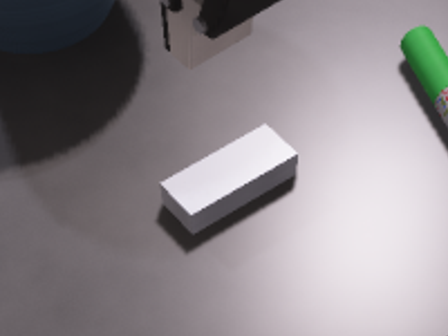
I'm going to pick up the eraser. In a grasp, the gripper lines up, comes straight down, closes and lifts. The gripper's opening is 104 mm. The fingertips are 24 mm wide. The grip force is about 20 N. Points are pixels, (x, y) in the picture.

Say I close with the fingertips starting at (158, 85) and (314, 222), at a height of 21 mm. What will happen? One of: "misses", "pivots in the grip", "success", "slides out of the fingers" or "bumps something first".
misses
